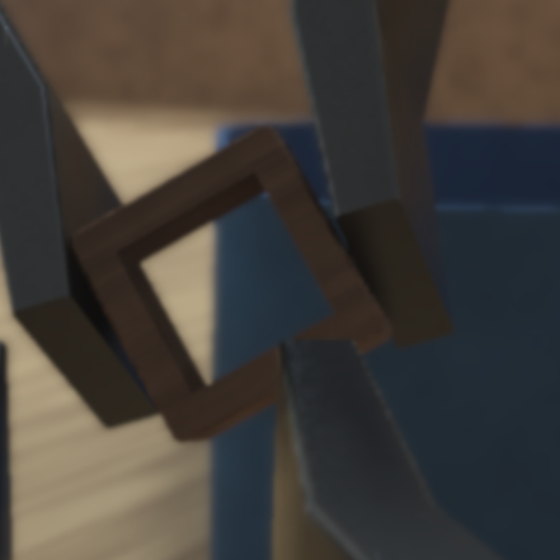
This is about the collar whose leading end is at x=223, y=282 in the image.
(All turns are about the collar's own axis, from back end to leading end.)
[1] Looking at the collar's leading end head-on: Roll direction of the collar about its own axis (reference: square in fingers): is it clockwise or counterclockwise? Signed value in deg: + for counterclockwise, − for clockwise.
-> 14

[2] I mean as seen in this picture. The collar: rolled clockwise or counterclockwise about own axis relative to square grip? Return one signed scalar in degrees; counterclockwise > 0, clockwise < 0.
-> 14

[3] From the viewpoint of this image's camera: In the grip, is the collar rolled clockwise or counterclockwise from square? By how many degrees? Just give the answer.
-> 14° counterclockwise
